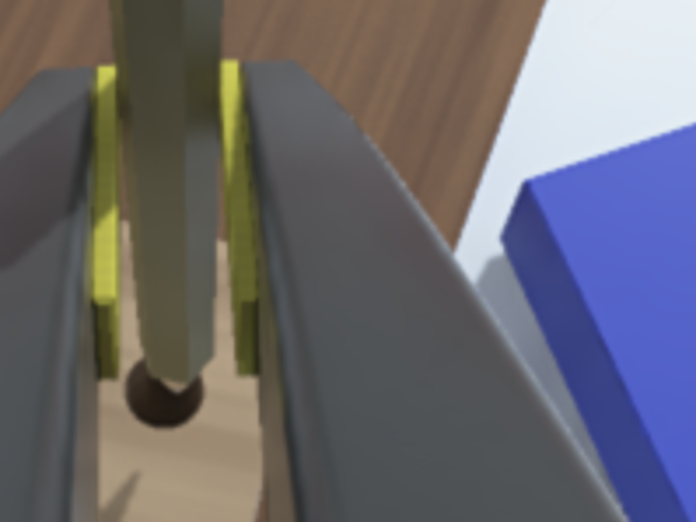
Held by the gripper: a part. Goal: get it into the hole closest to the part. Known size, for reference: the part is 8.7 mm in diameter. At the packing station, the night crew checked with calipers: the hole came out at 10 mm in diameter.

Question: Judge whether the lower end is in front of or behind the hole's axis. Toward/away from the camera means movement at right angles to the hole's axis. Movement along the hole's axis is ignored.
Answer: In front
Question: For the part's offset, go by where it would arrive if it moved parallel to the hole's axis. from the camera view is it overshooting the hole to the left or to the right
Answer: to the right
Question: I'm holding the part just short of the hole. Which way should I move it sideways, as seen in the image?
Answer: Left.
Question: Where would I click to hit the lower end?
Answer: [178, 389]
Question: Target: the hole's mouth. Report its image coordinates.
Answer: [164, 390]
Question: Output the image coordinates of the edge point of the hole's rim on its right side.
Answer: [204, 389]
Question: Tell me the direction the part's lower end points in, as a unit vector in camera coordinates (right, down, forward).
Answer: [0.05, 0.43, 0.90]
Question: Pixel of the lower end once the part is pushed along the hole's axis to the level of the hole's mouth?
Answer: [178, 406]
